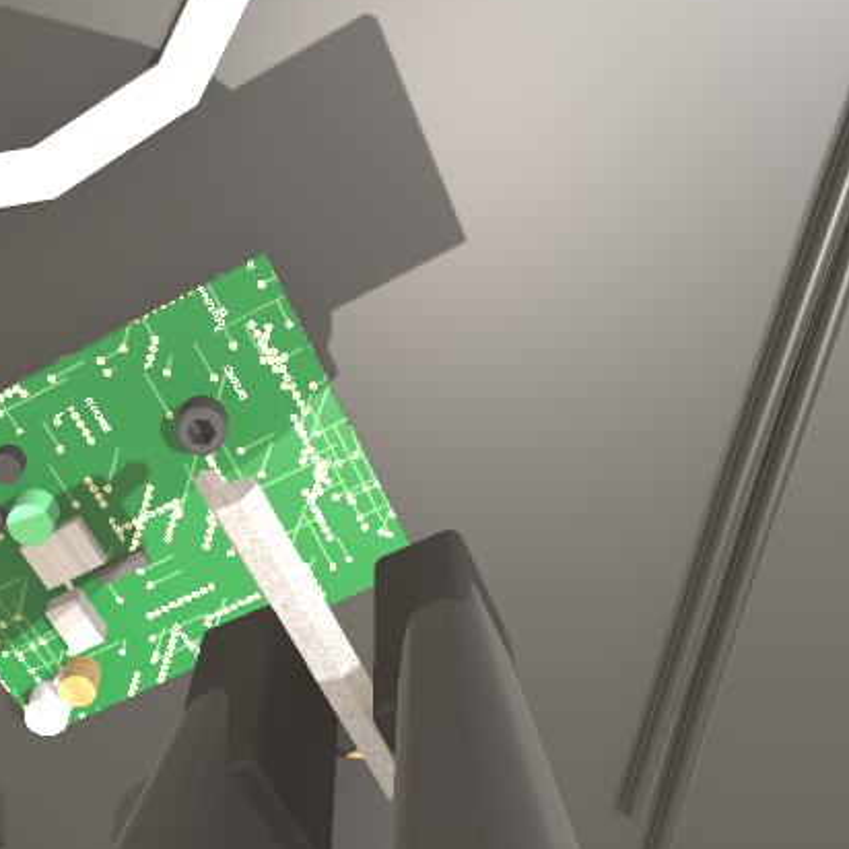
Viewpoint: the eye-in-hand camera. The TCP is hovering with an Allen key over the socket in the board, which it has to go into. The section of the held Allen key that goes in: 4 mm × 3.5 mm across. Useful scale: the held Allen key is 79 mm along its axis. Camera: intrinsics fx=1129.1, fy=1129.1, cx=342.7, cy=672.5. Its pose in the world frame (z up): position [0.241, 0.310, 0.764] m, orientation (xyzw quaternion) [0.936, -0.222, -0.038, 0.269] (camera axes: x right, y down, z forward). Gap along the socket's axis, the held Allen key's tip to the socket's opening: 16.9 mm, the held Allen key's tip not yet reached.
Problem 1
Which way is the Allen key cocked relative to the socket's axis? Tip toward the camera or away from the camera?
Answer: away

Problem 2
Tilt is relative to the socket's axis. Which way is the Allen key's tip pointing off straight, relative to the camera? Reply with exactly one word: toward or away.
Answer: away

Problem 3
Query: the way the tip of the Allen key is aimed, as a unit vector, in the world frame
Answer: [-0.25, 0.05, -0.97]

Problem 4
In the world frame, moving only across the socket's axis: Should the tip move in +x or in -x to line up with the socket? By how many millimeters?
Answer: -x, 1.1 mm

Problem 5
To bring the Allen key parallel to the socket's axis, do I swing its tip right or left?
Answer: right

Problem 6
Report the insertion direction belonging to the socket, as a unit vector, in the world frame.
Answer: [0.00, 0.00, -1.00]

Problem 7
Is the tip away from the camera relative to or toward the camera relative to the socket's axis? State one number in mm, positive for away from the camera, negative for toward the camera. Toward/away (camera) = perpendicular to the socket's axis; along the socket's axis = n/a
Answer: 0.8

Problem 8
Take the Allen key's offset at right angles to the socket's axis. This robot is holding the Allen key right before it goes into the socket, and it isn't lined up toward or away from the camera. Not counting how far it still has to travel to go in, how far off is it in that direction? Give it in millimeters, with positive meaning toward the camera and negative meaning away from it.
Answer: -0.8 mm
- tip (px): x=207, y=481
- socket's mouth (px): x=201, y=432
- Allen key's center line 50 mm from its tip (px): x=303, y=628
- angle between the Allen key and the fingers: 20 degrees
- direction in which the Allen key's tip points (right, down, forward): [-0.30, -0.44, 0.85]
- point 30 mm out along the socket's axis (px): x=187, y=511
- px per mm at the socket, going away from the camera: 6.3
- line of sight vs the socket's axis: 20 degrees
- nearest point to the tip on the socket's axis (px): x=194, y=473
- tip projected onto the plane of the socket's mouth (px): x=213, y=439
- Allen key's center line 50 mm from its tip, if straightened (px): x=180, y=667
